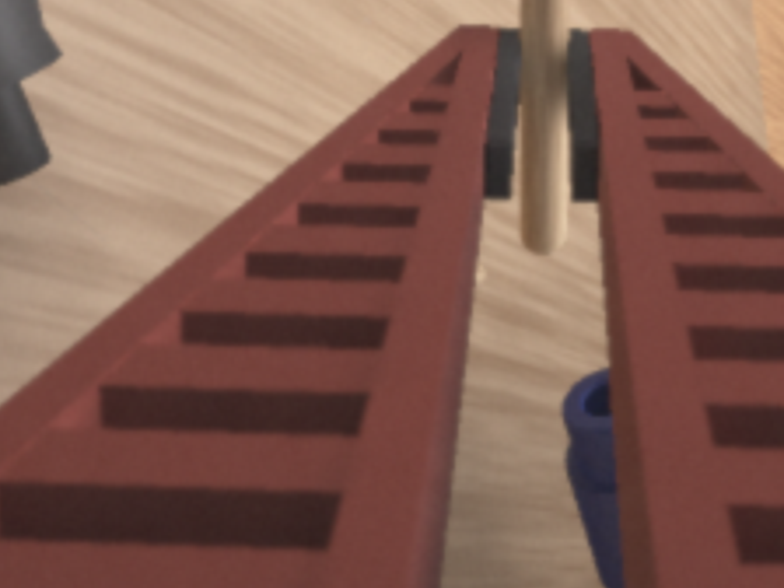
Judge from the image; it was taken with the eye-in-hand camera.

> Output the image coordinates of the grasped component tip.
(542, 252)

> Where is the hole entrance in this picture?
(606, 396)

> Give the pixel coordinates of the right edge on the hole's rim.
(629, 389)

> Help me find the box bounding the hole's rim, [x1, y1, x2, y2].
[582, 380, 630, 414]

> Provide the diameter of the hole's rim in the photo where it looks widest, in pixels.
49 px

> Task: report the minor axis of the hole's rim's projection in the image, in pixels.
32 px

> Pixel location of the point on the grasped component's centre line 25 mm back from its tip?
(543, 41)

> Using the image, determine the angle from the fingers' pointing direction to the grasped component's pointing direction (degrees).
90°

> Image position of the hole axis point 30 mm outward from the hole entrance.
(543, 183)

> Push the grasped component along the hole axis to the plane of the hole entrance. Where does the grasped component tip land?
(602, 453)

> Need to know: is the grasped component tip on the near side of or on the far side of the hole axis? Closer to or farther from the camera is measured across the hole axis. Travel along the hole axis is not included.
near side

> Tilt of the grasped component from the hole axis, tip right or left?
left

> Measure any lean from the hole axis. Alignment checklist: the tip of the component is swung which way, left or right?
left

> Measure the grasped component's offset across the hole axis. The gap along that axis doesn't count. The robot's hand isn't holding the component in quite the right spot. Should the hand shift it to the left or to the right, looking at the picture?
It should shift it to the right.
